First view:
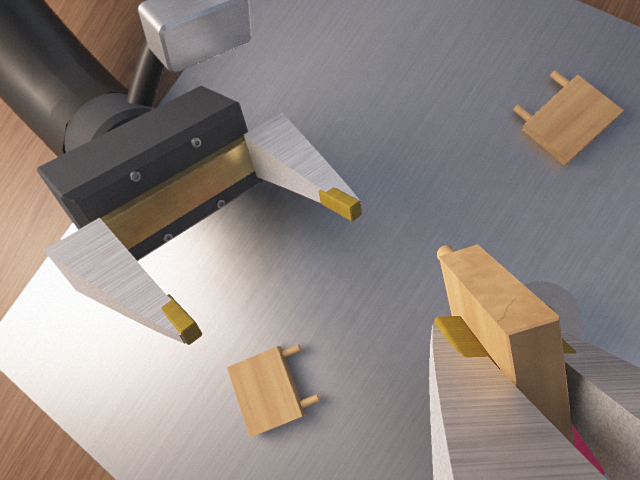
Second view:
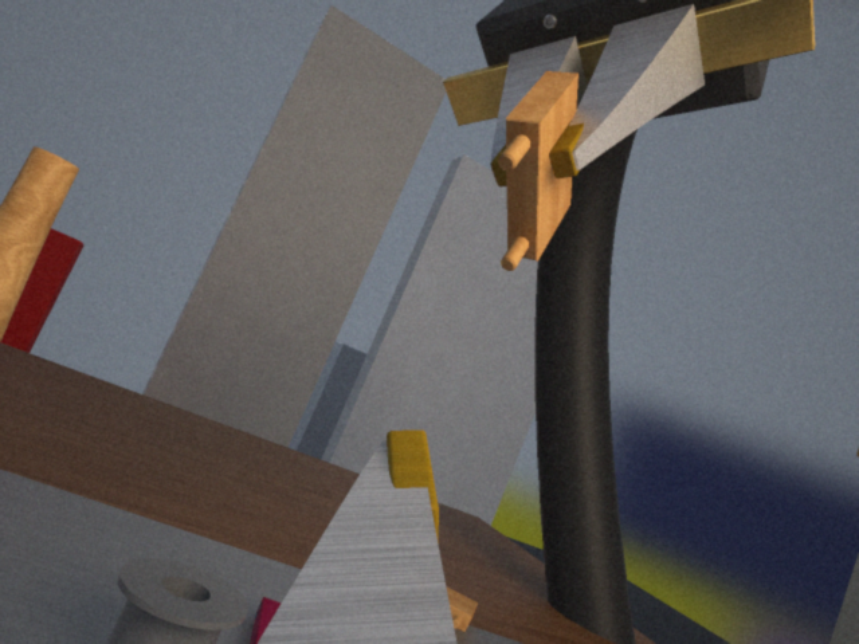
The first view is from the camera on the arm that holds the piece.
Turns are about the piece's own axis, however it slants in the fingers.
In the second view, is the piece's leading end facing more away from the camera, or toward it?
toward
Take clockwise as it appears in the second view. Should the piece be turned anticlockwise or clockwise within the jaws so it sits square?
anticlockwise
